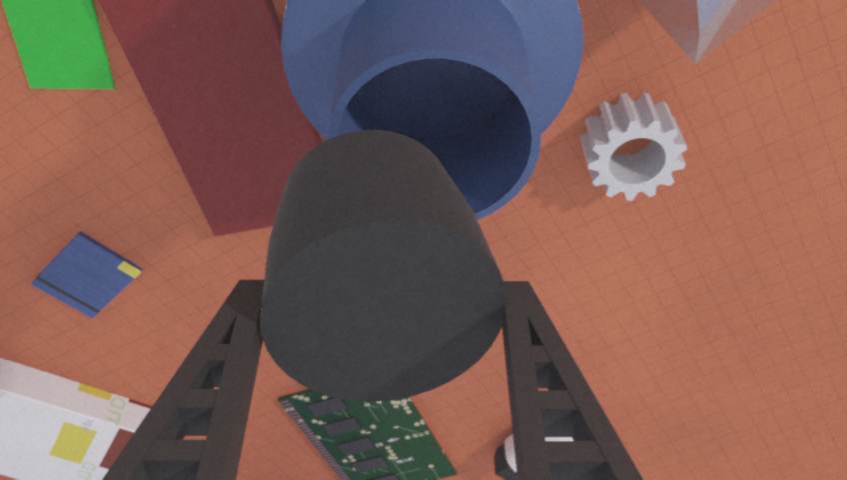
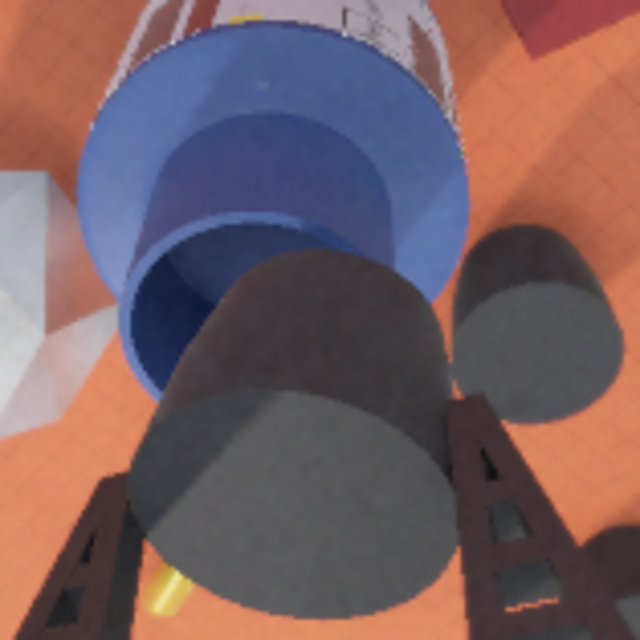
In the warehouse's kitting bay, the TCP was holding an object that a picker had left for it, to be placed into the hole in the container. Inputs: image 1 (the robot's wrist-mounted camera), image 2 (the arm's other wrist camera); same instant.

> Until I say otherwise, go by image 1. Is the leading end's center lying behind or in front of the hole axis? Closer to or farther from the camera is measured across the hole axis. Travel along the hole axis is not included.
Behind
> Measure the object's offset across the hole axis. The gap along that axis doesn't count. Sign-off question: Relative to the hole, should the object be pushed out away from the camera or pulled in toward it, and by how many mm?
In toward the camera, 4.0 mm
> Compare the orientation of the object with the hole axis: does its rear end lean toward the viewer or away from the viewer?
Toward
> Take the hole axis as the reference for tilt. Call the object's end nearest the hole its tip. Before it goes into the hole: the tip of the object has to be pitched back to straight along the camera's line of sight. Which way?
Toward the lens
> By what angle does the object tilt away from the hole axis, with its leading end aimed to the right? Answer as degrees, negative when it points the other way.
-8
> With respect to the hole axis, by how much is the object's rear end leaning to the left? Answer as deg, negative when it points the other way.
-8
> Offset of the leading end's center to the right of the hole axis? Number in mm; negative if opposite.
-11.4
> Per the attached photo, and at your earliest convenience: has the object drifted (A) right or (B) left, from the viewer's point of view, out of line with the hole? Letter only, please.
B
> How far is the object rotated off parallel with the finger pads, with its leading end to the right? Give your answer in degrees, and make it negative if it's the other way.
-8
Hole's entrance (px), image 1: (434, 146)
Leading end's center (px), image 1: (367, 201)
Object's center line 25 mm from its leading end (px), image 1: (382, 300)
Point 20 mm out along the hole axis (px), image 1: (435, 216)
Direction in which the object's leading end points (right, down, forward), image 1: [-0.14, -0.62, 0.77]
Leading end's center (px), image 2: (330, 344)
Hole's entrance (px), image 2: (257, 334)
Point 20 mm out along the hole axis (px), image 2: (246, 429)
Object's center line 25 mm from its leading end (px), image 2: (297, 490)
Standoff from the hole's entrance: 11.6 mm
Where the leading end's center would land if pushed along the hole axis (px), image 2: (331, 292)
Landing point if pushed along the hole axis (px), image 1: (370, 162)
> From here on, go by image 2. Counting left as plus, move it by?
9.4 mm
